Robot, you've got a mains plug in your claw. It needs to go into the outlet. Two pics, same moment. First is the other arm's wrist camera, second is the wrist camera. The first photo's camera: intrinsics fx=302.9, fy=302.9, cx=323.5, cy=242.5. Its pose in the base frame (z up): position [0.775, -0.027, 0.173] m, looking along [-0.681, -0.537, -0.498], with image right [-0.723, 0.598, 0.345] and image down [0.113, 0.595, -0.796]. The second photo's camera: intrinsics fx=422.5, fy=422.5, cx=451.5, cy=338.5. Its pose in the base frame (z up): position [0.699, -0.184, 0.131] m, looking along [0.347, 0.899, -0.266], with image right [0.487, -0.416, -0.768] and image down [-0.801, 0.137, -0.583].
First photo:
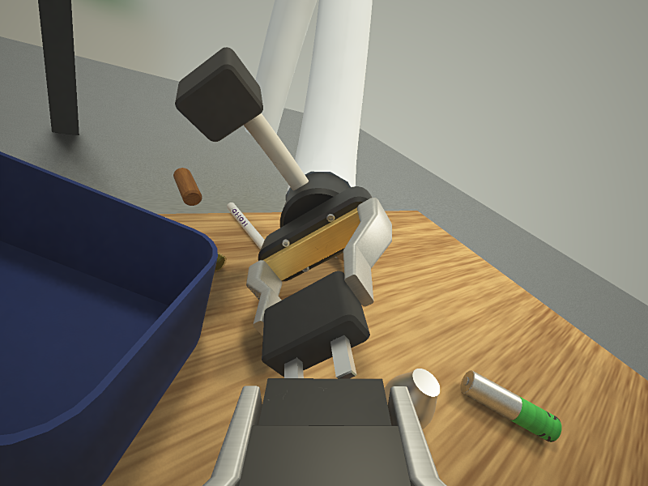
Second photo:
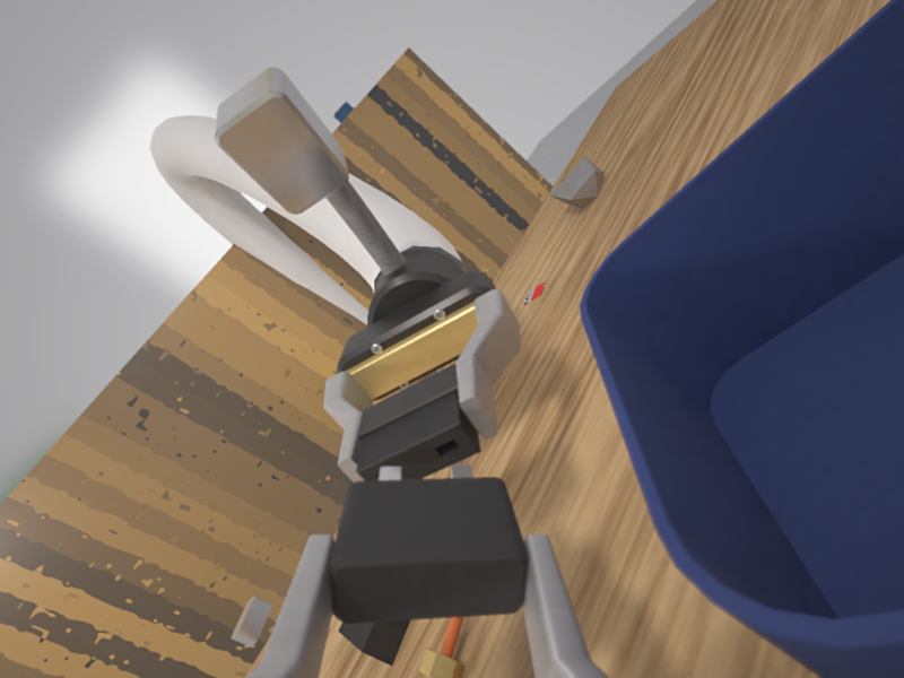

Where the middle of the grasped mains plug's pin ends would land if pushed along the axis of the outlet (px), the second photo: (426, 464)
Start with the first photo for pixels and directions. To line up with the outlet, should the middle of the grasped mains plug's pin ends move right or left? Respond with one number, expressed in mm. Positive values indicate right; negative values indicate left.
2
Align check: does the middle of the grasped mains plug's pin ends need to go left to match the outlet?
No
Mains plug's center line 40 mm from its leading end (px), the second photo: (430, 575)
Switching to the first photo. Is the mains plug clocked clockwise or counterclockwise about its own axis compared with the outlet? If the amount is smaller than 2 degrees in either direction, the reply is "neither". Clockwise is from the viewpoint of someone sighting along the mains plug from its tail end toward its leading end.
Clockwise
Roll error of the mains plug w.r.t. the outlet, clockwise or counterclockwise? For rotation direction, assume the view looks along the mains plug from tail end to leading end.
Clockwise
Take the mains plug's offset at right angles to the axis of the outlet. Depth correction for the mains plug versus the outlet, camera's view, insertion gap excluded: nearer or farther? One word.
nearer
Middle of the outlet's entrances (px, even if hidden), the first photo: (325, 391)
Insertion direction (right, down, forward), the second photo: [-0.05, -0.47, 0.88]
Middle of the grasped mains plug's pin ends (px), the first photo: (320, 389)
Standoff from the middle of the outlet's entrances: 2 mm
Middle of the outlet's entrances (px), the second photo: (418, 462)
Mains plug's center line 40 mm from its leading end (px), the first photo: (311, 306)
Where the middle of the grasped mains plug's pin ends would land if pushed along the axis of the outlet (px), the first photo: (320, 395)
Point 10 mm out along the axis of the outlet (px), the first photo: (325, 367)
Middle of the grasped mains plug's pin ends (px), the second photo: (426, 470)
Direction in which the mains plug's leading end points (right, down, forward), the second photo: [-0.08, -0.30, 0.95]
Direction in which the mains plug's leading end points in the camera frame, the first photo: [0.12, 0.57, -0.81]
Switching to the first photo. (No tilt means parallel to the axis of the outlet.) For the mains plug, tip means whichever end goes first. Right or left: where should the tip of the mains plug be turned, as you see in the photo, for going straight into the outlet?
left
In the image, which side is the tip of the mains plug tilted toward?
Right
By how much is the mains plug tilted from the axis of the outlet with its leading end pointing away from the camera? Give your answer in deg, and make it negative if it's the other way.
8
